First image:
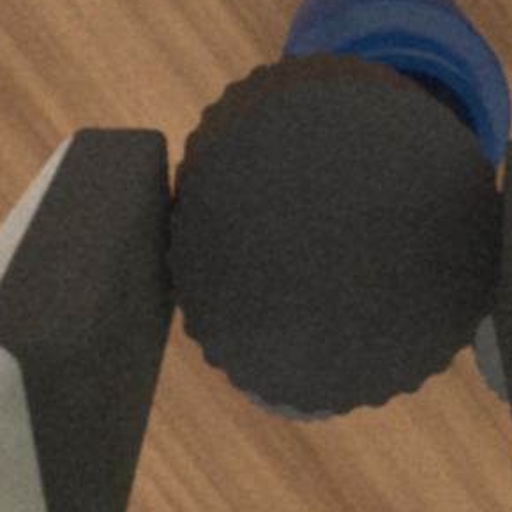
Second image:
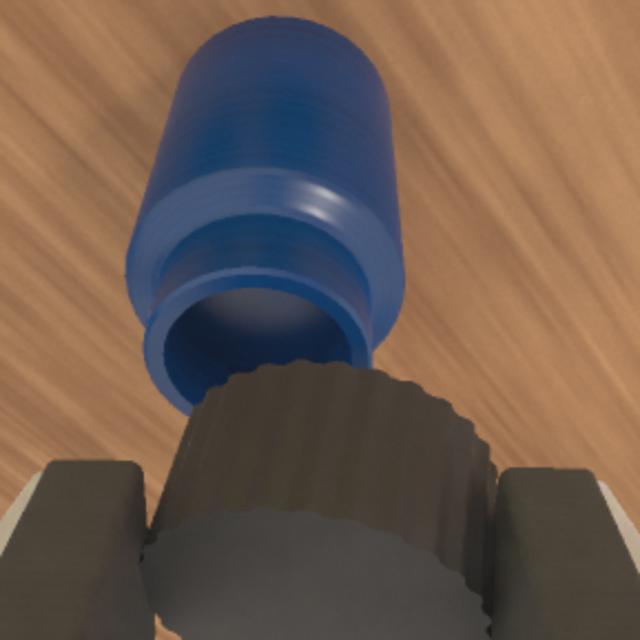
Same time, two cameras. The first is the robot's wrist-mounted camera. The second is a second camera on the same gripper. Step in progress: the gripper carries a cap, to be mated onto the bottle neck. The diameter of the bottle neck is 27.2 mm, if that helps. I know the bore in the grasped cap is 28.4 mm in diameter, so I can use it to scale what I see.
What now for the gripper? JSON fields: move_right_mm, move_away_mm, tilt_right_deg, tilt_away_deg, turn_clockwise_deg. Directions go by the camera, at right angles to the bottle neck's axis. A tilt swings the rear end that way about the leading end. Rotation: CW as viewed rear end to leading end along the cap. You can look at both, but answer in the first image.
{"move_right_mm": 9.4, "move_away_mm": 0.9, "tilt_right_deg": -9, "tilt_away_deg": 3, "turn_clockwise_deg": 0}
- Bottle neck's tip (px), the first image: [395, 150]
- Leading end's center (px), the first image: [320, 194]
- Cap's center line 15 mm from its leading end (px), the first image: [341, 242]
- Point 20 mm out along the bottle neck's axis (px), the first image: [406, 210]
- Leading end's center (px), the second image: [338, 470]
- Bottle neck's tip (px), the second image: [258, 362]
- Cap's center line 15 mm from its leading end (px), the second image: [312, 599]
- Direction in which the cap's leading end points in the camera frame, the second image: [0.16, -0.69, 0.71]
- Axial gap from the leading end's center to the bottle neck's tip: 0.0162 m
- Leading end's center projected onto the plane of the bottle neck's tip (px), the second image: [338, 365]
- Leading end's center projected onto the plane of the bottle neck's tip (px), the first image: [323, 147]
